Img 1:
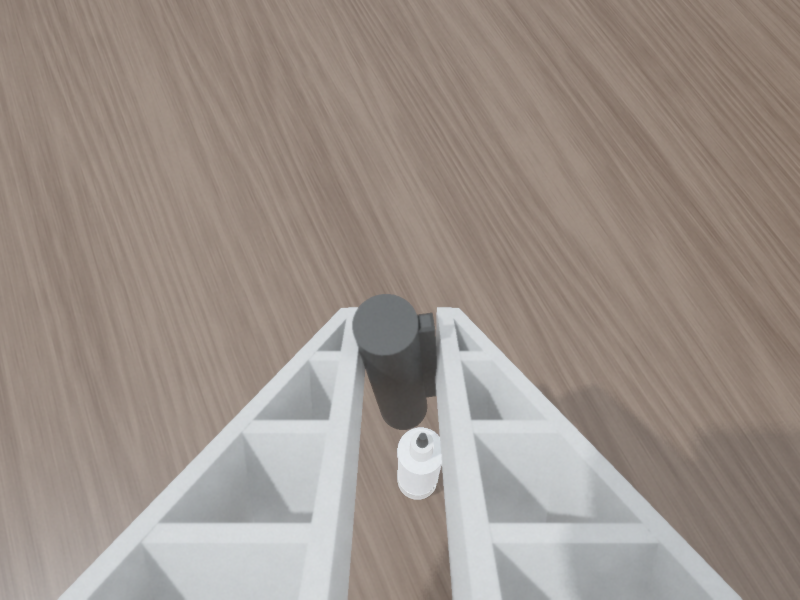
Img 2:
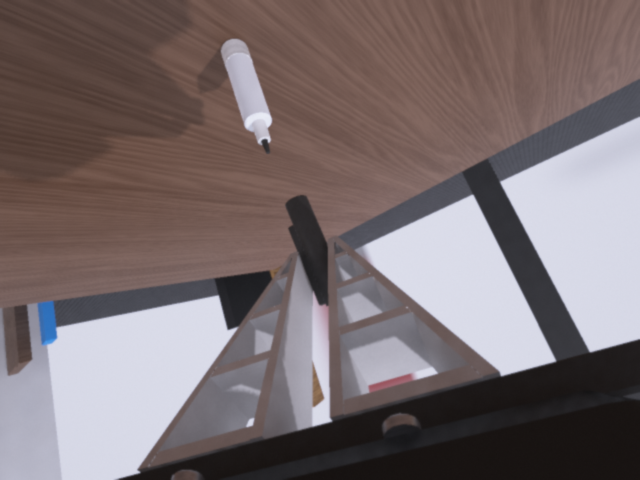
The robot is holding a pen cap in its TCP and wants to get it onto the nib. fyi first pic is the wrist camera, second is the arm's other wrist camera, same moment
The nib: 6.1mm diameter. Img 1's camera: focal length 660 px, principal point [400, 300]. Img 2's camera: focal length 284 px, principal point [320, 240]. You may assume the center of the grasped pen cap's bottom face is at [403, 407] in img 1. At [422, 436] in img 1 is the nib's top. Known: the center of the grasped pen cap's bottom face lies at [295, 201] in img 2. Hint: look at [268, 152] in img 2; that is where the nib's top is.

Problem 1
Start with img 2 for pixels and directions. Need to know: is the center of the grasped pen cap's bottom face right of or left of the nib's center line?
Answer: right
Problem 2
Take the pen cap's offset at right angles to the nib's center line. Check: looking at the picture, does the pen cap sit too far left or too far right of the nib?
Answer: Too far right
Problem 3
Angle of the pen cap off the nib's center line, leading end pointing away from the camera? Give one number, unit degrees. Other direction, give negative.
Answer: +1
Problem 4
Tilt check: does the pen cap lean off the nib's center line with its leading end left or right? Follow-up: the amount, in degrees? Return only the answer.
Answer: 4 deg left
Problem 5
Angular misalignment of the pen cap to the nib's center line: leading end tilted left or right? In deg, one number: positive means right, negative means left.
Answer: -4
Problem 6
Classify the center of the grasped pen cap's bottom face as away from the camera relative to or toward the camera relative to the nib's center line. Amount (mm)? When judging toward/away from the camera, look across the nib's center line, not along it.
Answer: 1 mm toward
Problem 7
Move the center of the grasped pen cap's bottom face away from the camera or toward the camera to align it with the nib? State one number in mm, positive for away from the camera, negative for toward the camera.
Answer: +1
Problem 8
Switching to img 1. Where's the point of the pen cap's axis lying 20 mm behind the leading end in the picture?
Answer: [396, 374]
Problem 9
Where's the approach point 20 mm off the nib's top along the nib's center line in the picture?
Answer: [426, 412]
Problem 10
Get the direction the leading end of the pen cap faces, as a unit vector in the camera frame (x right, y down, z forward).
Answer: [0.07, 0.43, 0.90]
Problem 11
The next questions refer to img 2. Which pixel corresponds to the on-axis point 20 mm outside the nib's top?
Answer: [282, 194]
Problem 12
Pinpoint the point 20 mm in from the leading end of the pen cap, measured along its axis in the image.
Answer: [315, 246]
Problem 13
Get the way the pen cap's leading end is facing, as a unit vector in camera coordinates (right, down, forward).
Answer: [-0.38, -0.89, 0.24]
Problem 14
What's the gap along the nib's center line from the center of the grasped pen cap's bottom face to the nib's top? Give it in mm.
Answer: 25 mm
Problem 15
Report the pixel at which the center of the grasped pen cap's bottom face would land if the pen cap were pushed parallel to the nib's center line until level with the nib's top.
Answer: [277, 147]
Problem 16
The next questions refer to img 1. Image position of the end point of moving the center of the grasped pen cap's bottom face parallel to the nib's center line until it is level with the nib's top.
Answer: [403, 437]
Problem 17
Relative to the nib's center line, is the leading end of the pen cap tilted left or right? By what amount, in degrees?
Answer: 4 deg right
